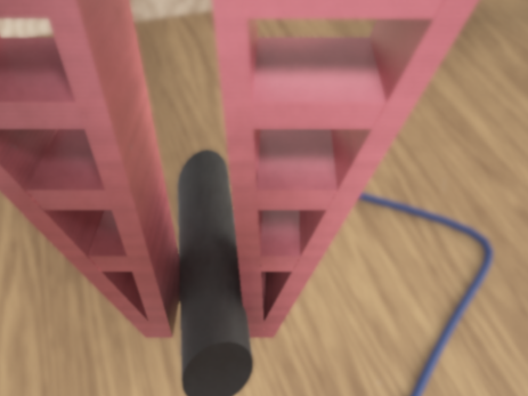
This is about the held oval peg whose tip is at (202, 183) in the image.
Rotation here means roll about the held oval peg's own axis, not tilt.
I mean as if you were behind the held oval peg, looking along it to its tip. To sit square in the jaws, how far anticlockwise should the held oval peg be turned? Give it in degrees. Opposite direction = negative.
18.5
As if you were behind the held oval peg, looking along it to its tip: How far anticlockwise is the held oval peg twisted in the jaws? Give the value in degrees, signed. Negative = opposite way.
-18.5
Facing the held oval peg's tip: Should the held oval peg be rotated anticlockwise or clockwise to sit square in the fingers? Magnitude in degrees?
Clockwise, 18.5°
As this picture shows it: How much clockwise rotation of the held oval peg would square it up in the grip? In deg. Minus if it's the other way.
-18.5
